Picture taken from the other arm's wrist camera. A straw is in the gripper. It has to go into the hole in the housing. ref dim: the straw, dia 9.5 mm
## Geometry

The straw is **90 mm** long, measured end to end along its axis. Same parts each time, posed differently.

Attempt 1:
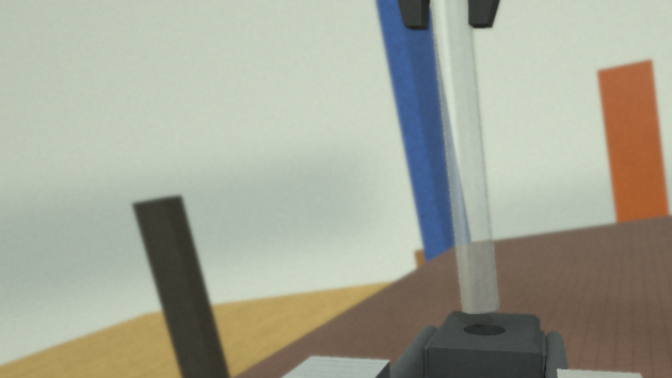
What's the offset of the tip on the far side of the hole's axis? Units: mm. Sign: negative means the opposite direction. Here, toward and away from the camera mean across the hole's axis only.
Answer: 3.7

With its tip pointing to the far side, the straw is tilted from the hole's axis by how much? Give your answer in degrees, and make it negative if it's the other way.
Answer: 0

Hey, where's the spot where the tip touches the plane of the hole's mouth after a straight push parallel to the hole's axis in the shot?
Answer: (480, 325)

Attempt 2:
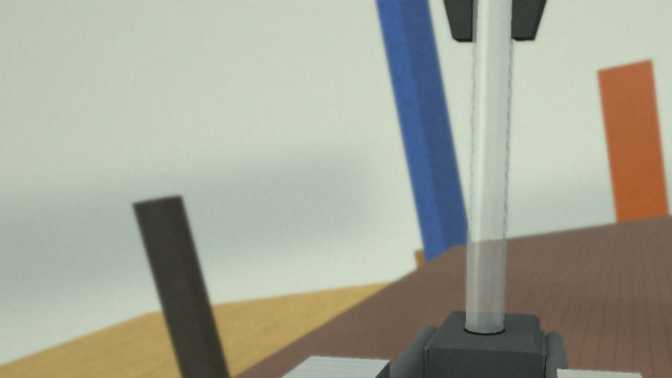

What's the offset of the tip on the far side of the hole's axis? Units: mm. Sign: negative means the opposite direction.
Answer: 0.0

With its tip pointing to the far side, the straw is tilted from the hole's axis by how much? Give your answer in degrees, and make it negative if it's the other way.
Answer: 0

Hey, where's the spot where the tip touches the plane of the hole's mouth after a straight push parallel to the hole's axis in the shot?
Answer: (484, 329)

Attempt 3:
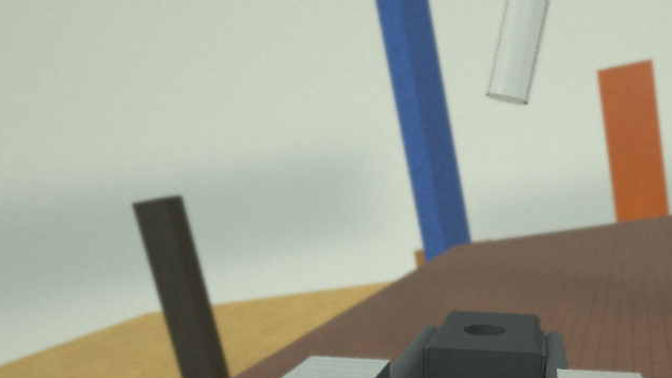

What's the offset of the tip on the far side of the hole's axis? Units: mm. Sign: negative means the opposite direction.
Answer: -10.1

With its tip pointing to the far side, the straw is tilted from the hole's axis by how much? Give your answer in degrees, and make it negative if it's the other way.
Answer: -2

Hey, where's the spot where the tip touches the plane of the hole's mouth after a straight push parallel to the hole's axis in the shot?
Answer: (498, 341)

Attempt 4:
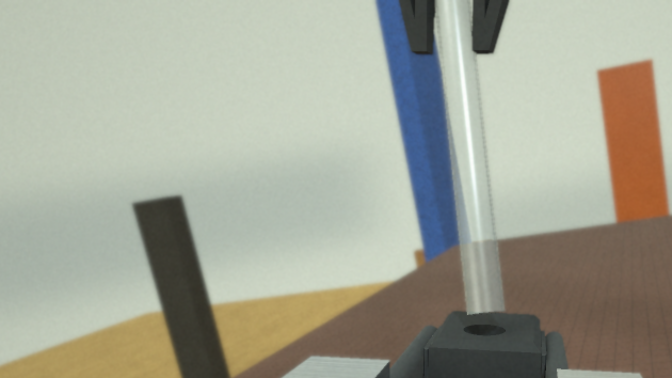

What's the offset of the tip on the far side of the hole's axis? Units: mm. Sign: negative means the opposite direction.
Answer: -0.4

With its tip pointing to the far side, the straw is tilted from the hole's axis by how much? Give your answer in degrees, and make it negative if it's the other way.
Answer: -17

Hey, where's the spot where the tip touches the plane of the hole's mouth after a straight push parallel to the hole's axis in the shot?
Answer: (485, 330)

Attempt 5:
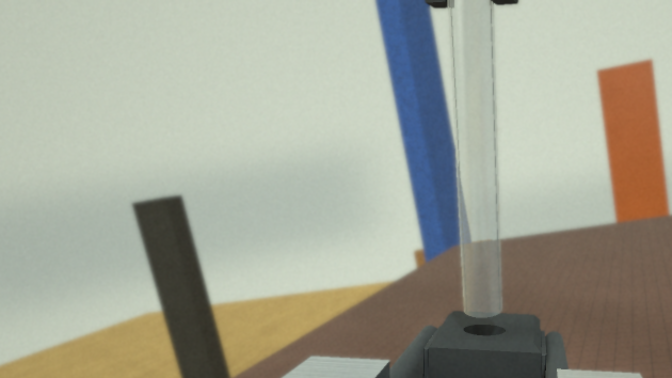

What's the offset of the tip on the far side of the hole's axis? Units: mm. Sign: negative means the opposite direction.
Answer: -2.2

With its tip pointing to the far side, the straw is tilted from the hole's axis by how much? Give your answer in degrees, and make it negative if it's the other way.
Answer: 11

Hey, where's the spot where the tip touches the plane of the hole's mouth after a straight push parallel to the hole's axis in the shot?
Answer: (482, 332)

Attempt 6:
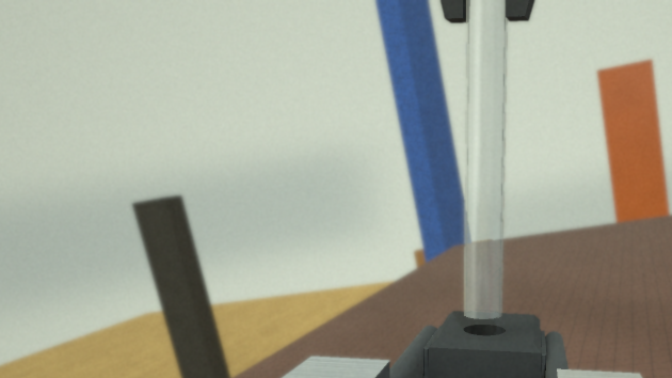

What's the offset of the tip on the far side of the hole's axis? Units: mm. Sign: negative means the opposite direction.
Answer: -1.8

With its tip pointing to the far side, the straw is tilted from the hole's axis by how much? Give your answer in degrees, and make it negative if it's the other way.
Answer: 0

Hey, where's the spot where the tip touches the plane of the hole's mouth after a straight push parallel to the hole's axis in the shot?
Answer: (482, 331)

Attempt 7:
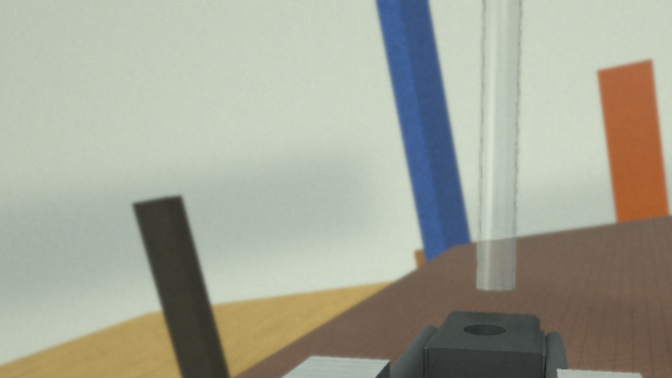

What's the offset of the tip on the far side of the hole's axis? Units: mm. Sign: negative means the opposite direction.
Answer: -0.4

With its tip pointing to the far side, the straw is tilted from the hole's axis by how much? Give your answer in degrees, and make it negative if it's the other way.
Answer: -4

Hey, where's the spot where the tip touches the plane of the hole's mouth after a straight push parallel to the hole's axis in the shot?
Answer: (494, 330)
